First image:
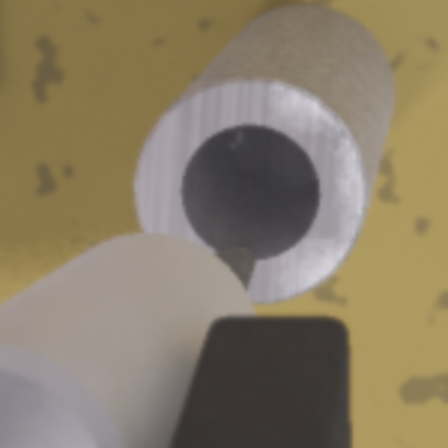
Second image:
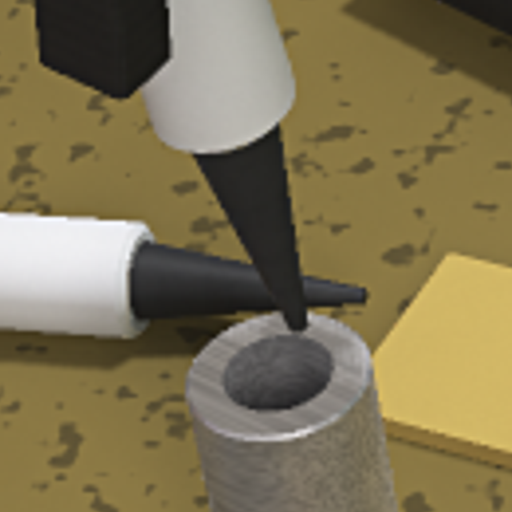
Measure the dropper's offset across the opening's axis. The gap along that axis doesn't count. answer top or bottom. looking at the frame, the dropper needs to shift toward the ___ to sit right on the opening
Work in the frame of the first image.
top

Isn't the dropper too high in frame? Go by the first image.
No

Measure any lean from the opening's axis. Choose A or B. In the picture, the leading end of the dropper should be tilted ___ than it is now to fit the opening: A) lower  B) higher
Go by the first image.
B

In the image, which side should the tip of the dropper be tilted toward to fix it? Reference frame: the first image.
Left
